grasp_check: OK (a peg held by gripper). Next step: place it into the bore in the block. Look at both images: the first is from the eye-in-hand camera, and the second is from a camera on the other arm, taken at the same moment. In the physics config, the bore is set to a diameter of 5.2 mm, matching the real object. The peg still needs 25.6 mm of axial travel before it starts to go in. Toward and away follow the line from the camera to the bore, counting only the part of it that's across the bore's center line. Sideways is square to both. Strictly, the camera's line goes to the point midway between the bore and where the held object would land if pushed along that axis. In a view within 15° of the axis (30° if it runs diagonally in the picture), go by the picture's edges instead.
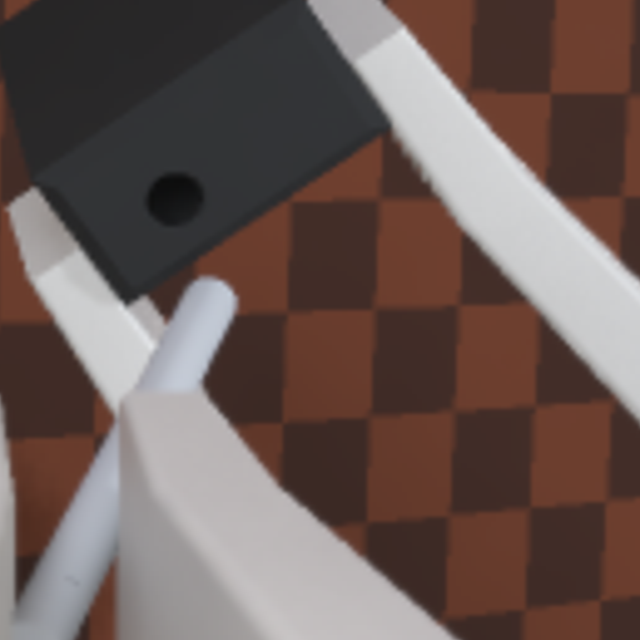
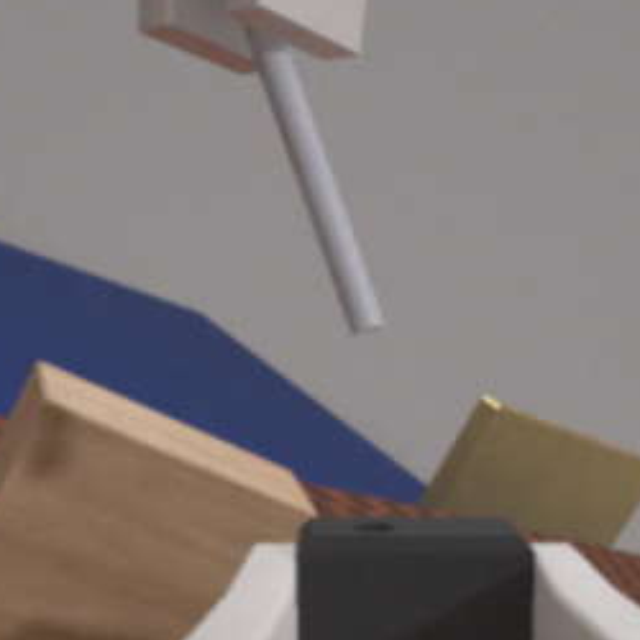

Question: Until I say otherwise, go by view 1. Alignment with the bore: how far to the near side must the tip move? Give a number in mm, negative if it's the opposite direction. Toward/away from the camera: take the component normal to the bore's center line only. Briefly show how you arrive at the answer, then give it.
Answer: View 1: tip at x=210, y=301, bore at x=174, y=201
View 2: tip at x=368, y=330, bore at x=372, y=527
Let g be the gap along the axis, d the offset away from view 1's camera, and s the offset to the right in view 1
s ≈ -0.7 mm
In view 1 it looks 8.9 mm out along the axis: 0.33 g + 0.94 d = 8.9
In view 2 it looks 25.1 mm out along the axis: 0.98 g - 0.19 d - 0.03 s = 25.1
Solving: g = 25.7 mm, d = 0.5 mm
=> 0.5
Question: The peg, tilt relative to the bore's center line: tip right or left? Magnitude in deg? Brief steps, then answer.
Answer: Tip at x=210, y=301
50 mm back along its center line: x=47, y=616
If it were straight, that would be at x=327, y=572
The difference has a component of 275.8 px left
At about 15.51 px/mm, that's 275.8 / 15.51 = 17.8 mm
Its tail end leans asin(17.8 / 50) = 21° that way, so its tip points right
=> 21° right
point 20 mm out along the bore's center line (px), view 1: x=206, y=272
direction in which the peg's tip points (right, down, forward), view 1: [0.32, -0.42, 0.85]
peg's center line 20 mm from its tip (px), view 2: x=315, y=181
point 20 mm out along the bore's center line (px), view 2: x=373, y=374
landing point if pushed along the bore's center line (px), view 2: x=367, y=527
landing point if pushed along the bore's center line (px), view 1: x=169, y=207
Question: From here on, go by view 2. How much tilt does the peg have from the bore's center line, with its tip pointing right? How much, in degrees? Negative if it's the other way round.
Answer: 20
